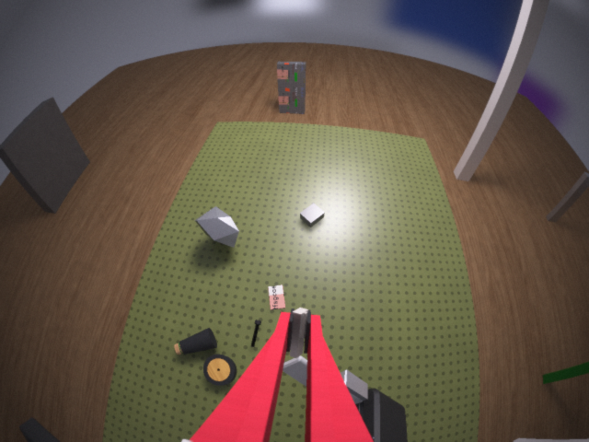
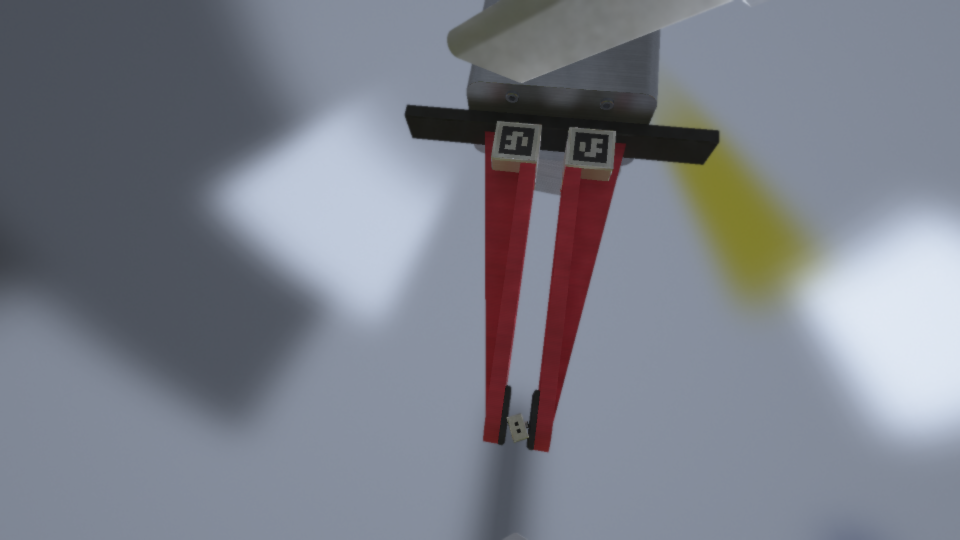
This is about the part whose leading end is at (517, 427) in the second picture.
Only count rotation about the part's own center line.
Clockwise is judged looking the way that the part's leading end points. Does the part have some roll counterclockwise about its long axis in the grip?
no
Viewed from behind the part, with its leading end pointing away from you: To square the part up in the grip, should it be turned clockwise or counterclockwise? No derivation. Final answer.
counterclockwise
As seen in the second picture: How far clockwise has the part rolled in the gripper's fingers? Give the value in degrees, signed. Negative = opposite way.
-26
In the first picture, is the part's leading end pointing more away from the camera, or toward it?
away
